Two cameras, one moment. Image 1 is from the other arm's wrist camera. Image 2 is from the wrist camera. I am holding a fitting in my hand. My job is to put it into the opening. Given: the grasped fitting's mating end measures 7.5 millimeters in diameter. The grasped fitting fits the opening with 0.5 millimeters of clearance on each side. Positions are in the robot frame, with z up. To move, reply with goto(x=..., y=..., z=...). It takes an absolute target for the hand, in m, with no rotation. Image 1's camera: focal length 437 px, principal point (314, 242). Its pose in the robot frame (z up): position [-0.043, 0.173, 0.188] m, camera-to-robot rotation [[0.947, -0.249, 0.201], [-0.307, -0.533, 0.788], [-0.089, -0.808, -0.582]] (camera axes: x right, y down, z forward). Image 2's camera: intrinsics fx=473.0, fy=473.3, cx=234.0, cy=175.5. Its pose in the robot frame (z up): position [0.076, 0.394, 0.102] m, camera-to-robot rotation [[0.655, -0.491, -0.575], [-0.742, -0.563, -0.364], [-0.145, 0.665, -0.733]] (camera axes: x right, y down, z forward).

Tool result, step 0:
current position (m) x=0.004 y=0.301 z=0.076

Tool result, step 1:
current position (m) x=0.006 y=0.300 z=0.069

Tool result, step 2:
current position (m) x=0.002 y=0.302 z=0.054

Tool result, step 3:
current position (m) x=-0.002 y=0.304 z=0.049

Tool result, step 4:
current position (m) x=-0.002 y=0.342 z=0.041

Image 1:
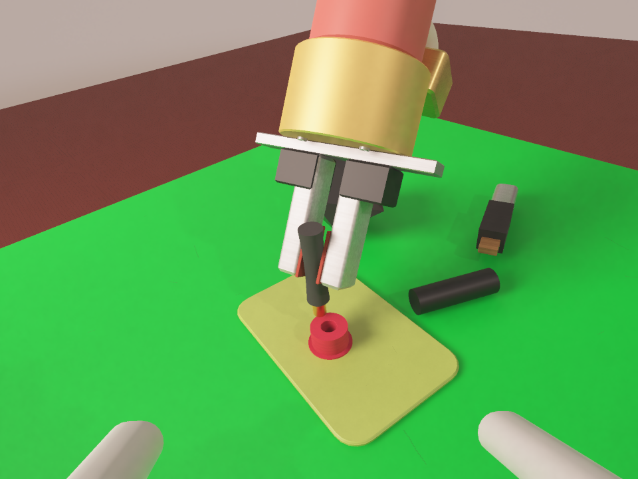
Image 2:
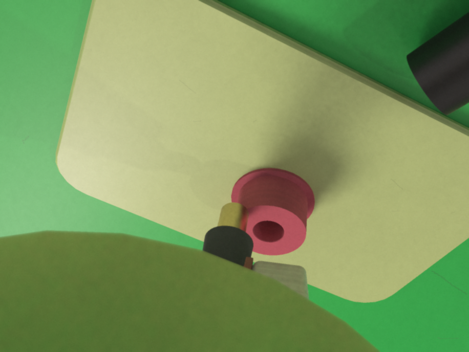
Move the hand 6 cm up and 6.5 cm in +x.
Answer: goto(x=0.063, y=0.342, z=0.101)
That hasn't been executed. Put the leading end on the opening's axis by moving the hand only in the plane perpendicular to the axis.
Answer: goto(x=-0.001, y=0.331, z=0.041)
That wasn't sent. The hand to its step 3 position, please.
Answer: goto(x=-0.002, y=0.304, z=0.049)
